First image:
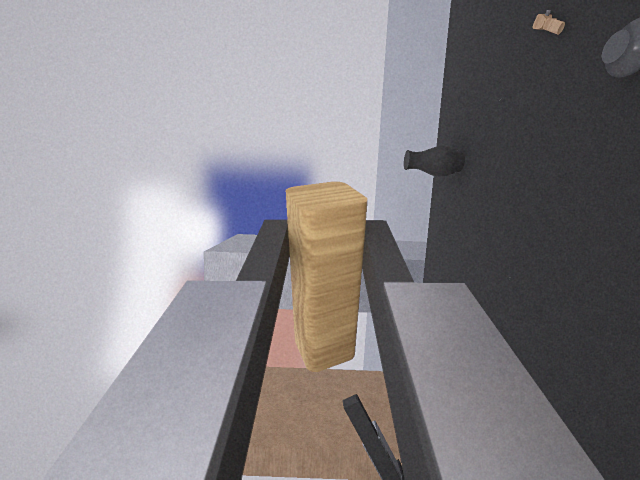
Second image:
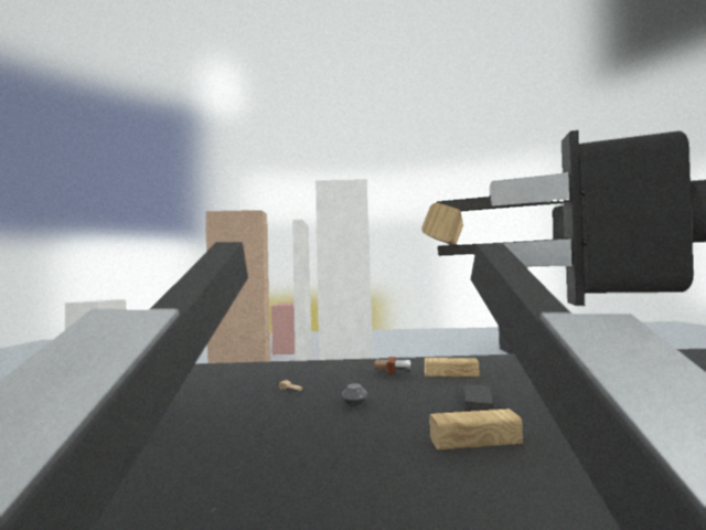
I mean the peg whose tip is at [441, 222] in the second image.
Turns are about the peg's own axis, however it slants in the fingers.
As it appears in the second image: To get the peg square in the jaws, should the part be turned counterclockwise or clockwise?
counterclockwise

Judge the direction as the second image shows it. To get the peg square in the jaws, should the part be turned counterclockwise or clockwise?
counterclockwise

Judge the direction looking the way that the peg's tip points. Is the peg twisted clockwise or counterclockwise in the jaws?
counterclockwise
